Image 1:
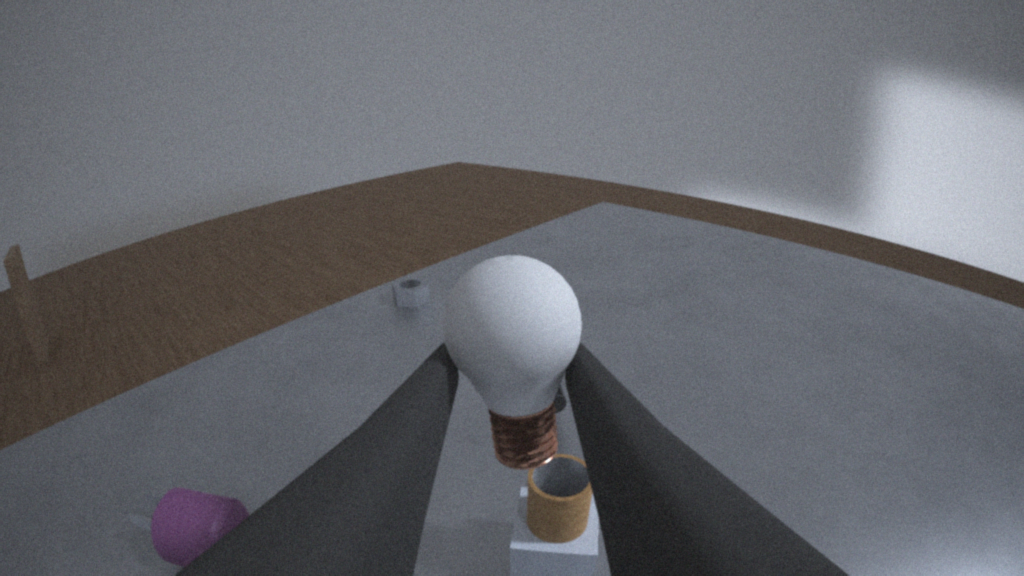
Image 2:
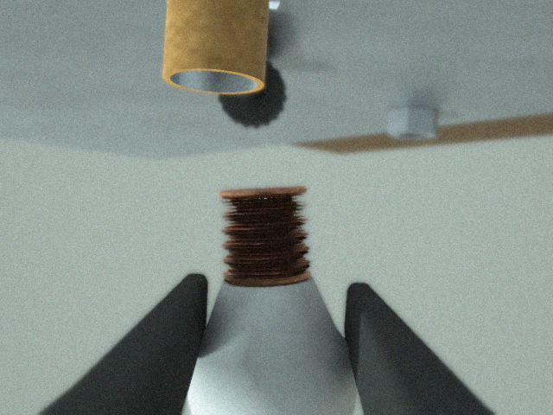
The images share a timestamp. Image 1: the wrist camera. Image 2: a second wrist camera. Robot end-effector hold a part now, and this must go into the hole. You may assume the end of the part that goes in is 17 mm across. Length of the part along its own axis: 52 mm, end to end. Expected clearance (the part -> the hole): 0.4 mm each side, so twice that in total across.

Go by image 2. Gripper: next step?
Swing the part's back end 6° left and 5° to the near side, pivoting on its leading end. Move the part 10.7 mm left and 12.4 mm to the far side. Then push it straight in.
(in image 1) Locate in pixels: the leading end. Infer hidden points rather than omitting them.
(526, 451)
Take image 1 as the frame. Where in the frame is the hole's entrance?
(561, 476)
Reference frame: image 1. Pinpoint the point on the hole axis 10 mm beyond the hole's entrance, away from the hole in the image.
(563, 453)
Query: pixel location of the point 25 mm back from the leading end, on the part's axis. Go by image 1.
(517, 368)
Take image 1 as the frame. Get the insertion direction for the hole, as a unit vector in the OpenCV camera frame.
[0.00, 0.92, 0.40]
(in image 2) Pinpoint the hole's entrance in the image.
(213, 82)
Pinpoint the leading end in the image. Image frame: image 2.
(263, 188)
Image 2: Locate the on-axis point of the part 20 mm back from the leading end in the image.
(268, 295)
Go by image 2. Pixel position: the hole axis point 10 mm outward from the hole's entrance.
(211, 130)
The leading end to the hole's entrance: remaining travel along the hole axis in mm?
22.0 mm
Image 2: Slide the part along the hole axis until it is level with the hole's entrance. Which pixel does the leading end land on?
(269, 70)
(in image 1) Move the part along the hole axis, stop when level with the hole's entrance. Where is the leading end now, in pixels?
(525, 504)
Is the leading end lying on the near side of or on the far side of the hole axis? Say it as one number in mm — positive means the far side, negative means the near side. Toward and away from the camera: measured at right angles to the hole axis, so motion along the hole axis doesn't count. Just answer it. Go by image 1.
-12.7
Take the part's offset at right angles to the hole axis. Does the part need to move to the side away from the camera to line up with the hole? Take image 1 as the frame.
Yes
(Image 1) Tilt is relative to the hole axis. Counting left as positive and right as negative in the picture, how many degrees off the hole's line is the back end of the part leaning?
6°
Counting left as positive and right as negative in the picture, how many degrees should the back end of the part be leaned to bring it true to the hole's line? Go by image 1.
-6°
